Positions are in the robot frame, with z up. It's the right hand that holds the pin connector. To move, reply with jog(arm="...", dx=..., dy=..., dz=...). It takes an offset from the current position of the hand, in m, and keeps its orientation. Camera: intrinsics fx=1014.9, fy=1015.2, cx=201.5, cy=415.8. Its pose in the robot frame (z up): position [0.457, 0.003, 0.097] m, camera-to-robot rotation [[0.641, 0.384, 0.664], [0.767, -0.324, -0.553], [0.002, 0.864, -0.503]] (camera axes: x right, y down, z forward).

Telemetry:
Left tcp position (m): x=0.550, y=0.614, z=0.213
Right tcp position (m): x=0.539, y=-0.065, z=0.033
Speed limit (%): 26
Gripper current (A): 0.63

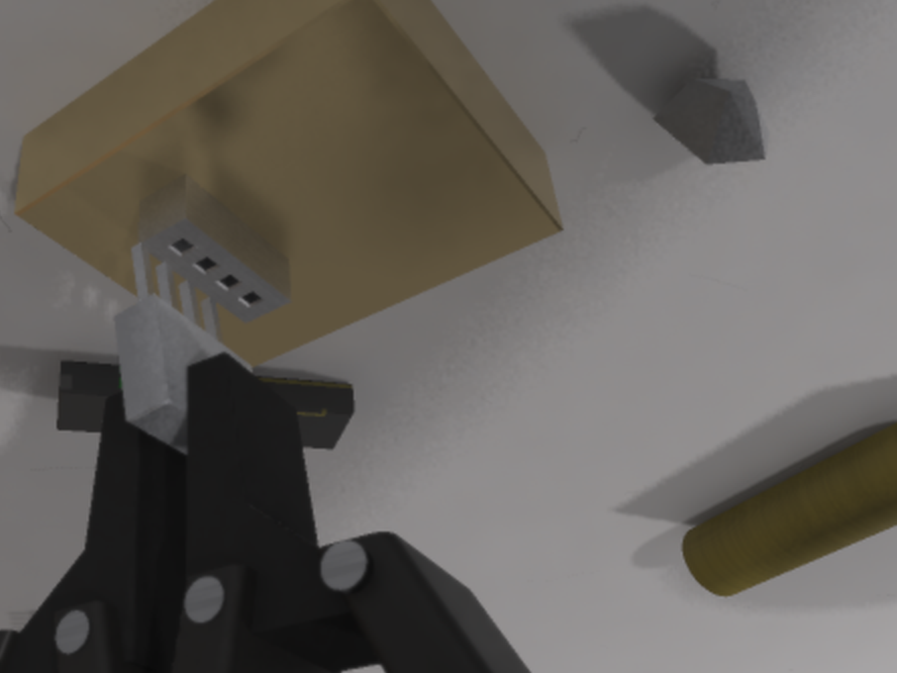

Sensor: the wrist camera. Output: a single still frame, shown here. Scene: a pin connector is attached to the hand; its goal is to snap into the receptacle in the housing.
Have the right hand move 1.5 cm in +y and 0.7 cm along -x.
jog(arm="right", dx=-0.007, dy=0.015, dz=0.000)
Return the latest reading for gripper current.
0.63 A
